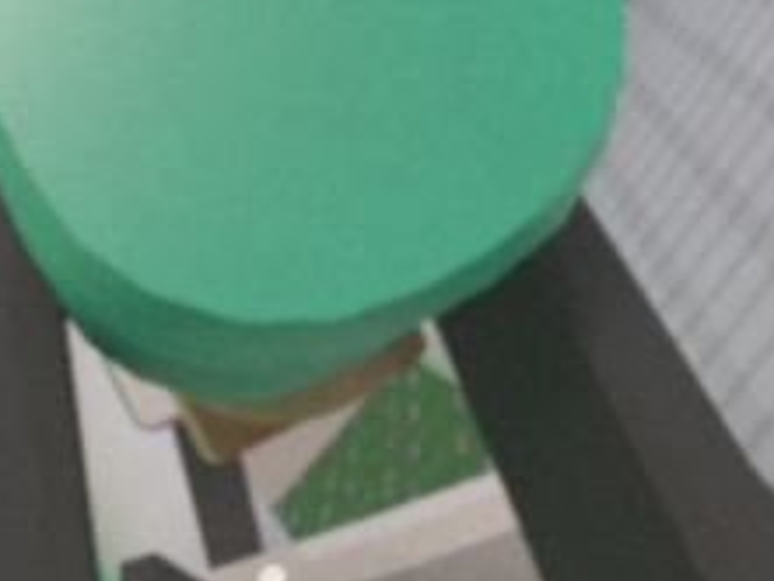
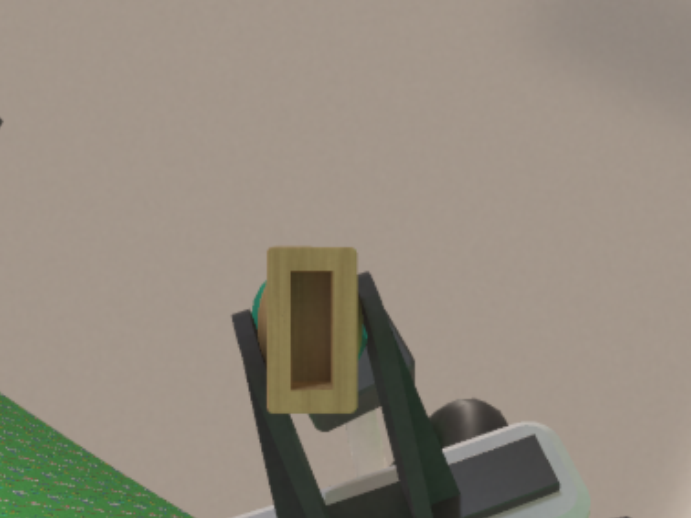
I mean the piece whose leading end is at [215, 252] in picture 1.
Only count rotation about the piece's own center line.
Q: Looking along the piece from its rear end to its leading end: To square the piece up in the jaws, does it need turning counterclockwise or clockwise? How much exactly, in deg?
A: Clockwise, 17.6°
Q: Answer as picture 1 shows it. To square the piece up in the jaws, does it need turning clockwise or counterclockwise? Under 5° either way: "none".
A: Clockwise
